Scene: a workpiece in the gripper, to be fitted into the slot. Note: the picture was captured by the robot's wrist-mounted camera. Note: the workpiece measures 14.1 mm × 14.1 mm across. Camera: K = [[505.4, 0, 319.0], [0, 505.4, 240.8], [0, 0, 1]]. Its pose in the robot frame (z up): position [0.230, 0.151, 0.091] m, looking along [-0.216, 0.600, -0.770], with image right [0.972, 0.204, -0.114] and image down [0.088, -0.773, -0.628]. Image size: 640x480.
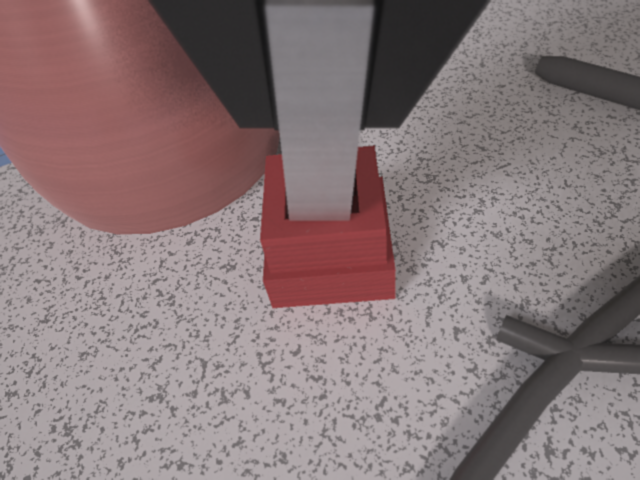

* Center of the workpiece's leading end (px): (319, 195)
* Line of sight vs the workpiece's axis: 32°
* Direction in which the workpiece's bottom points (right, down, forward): [0.00, 0.44, 0.90]
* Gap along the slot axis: 2.5 mm
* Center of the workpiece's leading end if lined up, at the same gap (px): (319, 182)
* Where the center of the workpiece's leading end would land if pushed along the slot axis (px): (320, 202)
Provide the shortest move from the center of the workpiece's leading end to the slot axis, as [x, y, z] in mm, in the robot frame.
[-0.8, 4.3, 0.0]
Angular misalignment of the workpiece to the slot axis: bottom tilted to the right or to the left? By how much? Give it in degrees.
5° left
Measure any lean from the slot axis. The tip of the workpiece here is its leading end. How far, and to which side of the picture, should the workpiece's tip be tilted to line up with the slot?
5° to the right
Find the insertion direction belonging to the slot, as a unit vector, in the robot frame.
[0.00, 0.00, -1.00]
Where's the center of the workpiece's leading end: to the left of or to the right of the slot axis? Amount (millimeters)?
0.6 mm left
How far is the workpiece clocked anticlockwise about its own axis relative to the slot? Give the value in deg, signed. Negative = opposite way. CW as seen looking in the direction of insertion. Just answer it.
-2
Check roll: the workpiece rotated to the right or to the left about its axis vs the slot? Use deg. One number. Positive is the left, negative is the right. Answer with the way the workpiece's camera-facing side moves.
2
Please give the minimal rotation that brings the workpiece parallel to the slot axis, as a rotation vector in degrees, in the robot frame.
[-11, -9, 0]
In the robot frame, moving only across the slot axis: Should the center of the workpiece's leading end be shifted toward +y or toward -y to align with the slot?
+y
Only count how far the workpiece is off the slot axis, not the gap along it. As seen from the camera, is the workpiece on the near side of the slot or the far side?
near
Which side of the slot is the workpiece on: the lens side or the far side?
the lens side
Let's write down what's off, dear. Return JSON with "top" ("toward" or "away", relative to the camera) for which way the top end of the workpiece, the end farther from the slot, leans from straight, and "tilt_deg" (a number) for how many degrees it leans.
{"top": "toward", "tilt_deg": 14}
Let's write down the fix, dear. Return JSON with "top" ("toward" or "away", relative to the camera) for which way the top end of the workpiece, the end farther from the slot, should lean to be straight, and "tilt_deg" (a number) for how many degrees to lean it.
{"top": "away", "tilt_deg": 14}
